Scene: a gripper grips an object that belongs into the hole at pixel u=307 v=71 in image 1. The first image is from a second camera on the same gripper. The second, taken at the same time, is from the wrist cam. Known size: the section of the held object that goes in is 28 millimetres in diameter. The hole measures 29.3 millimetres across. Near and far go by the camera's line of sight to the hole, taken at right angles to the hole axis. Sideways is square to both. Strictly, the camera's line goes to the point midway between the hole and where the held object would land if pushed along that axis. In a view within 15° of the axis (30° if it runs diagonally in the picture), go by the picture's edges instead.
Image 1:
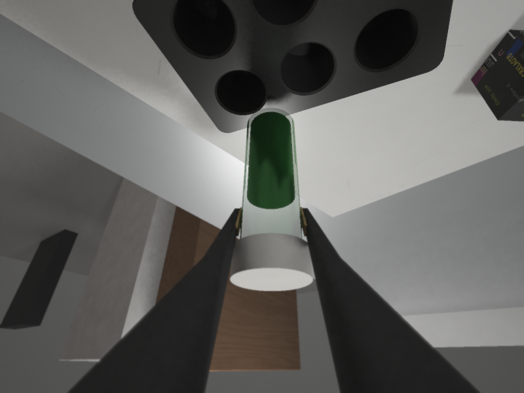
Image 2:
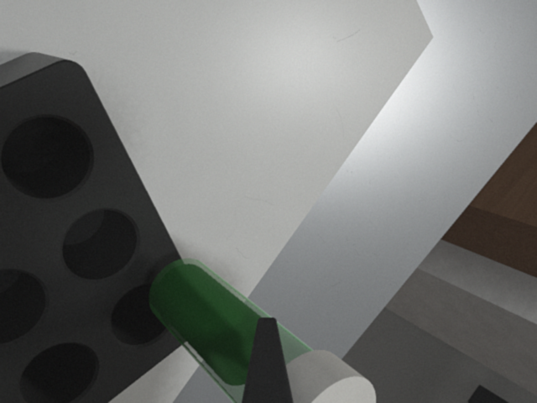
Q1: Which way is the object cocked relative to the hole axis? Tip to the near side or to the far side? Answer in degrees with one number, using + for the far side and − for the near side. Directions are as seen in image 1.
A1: 0

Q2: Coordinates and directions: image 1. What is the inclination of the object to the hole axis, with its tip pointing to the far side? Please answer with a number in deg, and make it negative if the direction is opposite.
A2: 0
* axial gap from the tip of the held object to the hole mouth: 16.1 mm
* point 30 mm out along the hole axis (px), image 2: (131, 276)
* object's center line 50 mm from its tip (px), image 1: (270, 196)
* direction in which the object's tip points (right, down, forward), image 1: [0.01, -0.84, 0.54]
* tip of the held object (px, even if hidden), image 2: (180, 289)
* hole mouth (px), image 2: (102, 246)
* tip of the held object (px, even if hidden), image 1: (270, 125)

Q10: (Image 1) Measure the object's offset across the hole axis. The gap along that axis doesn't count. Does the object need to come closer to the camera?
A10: Yes.

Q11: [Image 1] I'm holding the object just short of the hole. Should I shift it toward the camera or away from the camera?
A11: I should shift it toward the camera.
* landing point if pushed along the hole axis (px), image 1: (270, 107)
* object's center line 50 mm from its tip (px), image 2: (247, 352)
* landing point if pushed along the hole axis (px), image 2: (163, 273)

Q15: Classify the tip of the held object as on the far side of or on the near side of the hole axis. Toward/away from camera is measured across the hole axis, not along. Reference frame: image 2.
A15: far side
